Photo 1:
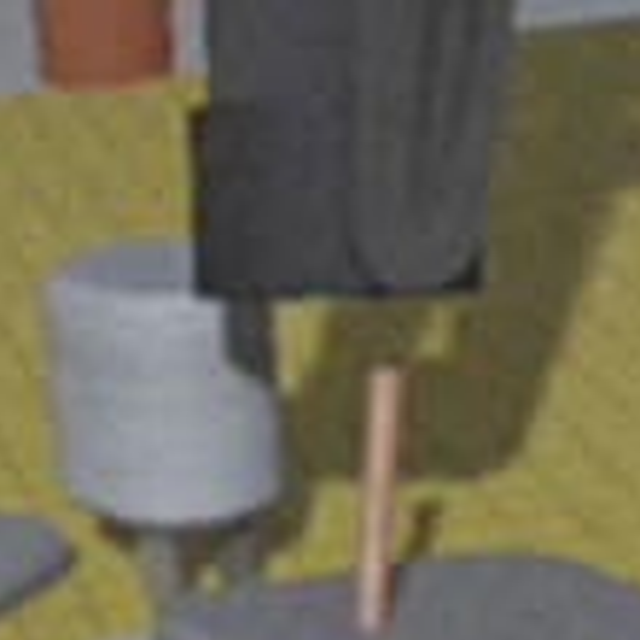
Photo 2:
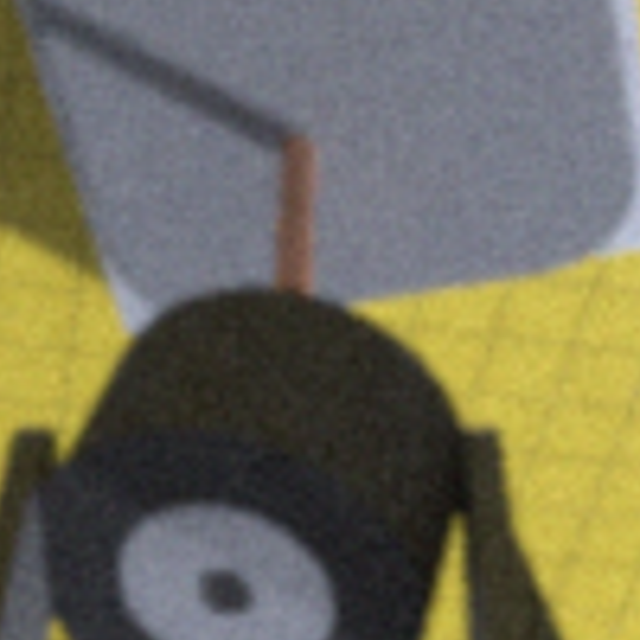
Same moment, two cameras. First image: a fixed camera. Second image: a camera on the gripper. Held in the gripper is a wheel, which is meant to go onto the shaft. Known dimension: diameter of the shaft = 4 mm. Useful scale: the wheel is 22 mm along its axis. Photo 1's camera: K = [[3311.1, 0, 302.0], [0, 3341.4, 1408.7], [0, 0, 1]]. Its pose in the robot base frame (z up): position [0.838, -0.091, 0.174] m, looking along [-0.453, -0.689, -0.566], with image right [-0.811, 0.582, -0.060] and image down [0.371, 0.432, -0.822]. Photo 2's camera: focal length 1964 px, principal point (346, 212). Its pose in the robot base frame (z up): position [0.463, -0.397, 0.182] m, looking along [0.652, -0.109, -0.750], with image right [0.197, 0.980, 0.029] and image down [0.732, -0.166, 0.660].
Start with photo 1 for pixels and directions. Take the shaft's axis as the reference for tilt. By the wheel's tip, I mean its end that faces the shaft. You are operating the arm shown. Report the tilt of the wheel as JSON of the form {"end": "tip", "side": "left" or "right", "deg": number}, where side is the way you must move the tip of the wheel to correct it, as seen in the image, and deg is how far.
{"end": "tip", "side": "left", "deg": 5}
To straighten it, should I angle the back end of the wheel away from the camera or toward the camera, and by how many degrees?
Toward the camera, 12 degrees
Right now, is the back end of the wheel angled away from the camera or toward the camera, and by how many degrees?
Away from the camera, 12 degrees
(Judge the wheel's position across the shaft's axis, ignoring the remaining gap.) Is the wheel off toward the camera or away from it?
toward
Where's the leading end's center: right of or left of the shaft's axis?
left
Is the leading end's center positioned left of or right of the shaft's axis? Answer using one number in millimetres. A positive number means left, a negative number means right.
+7
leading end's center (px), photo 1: (338, 297)
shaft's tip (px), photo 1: (386, 368)
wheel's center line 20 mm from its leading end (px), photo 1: (334, 121)
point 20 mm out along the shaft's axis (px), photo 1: (398, 198)
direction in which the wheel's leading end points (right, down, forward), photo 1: [0.03, 0.95, 0.30]
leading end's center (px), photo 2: (288, 435)
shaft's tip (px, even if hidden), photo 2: (291, 322)
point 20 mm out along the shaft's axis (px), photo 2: (286, 456)
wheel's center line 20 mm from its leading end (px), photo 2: (230, 577)
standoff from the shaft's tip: 9 mm
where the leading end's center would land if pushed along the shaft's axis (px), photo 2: (290, 380)
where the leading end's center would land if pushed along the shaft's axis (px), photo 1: (334, 370)
